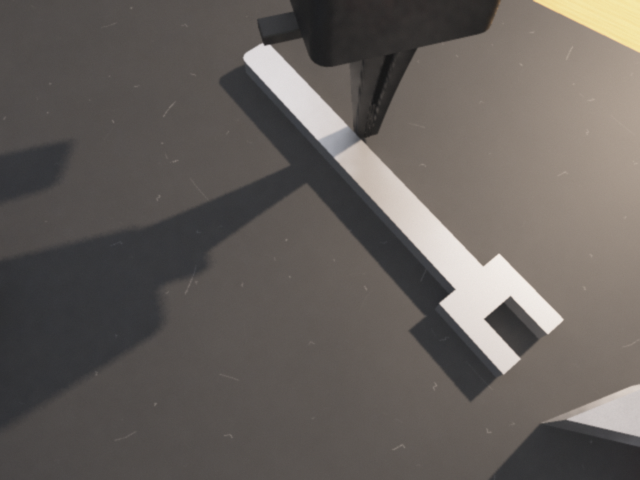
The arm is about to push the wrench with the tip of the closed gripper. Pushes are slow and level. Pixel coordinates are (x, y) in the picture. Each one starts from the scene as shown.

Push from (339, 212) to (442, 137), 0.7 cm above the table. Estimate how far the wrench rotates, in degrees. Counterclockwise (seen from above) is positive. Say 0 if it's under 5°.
-31

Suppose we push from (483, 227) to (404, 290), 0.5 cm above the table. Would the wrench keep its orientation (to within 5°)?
No.

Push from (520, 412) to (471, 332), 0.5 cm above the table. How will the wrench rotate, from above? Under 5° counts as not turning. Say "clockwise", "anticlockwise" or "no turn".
no turn

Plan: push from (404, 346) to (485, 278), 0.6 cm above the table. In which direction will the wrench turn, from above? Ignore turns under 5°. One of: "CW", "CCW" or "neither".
CCW

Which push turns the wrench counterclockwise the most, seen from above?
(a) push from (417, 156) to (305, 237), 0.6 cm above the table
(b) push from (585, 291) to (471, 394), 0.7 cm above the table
(a)

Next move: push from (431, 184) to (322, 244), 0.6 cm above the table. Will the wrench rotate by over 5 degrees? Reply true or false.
true

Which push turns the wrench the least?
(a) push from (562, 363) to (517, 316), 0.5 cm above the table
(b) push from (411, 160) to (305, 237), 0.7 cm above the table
(a)

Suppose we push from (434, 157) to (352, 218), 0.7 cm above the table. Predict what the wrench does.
It slides, and turns counterclockwise by about 20° (seen from above).

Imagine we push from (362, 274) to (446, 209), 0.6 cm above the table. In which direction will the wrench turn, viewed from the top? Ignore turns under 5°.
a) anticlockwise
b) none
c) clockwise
a

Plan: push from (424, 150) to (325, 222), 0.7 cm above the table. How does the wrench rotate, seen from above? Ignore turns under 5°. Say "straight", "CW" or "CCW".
CCW
